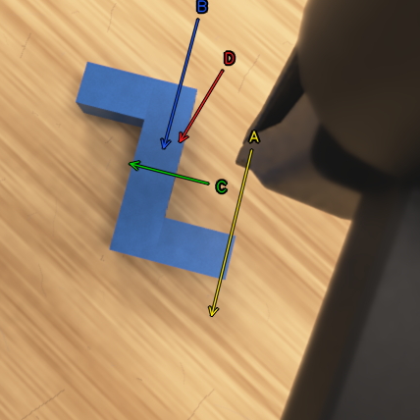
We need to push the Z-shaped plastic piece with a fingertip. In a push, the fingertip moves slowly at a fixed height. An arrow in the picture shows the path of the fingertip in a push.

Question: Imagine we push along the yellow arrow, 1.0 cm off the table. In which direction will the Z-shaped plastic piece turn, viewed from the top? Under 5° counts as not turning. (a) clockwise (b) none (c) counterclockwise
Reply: a

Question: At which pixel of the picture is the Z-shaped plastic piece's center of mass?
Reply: [155, 170]

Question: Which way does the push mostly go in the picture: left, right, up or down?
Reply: down
